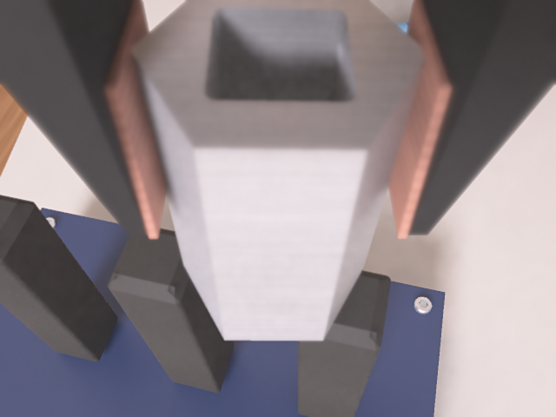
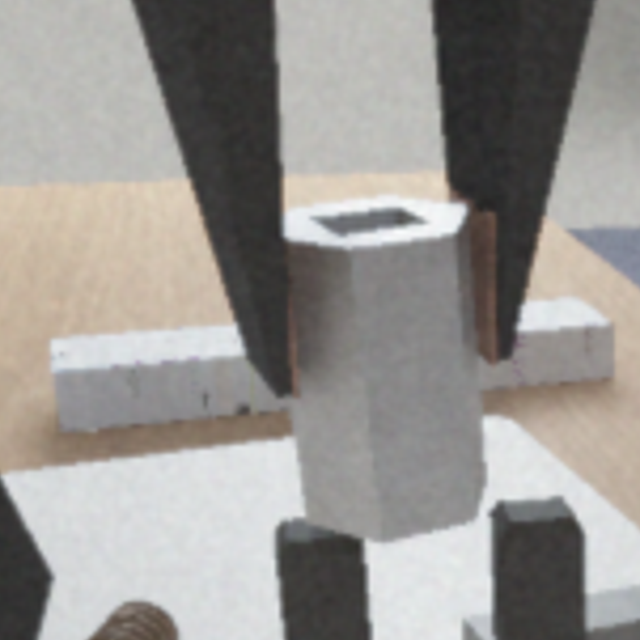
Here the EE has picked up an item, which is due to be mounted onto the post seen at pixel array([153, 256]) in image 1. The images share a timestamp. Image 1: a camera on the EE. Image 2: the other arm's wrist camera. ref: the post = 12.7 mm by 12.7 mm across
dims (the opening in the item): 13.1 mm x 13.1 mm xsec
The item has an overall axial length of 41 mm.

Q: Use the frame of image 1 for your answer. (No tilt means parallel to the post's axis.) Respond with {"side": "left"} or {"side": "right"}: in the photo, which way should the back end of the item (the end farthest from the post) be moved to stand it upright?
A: {"side": "left"}
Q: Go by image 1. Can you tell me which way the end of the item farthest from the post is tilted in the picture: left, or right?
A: Right
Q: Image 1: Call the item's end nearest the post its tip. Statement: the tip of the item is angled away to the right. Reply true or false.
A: false
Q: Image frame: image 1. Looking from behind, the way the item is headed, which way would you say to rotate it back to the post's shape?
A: Clockwise.
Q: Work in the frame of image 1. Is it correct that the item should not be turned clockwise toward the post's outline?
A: No
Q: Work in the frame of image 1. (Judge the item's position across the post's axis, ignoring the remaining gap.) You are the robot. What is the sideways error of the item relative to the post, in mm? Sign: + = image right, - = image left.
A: +17.7 mm
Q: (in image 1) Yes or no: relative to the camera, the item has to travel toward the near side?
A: No
